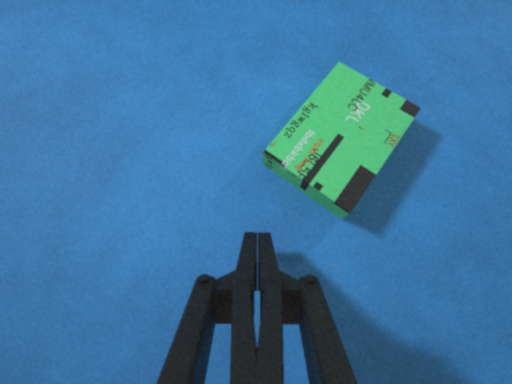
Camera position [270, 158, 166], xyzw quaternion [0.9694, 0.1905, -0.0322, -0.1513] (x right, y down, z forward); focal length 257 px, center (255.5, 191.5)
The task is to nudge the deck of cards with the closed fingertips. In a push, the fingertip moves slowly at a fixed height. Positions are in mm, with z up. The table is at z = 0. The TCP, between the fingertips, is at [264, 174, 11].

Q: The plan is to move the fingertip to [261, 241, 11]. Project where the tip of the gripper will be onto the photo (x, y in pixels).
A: [291, 148]

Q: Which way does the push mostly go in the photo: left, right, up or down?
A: up

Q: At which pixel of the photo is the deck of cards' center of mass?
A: [340, 136]

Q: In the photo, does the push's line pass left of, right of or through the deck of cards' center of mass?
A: Left of it

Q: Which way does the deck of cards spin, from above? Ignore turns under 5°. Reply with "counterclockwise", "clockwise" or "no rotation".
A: clockwise
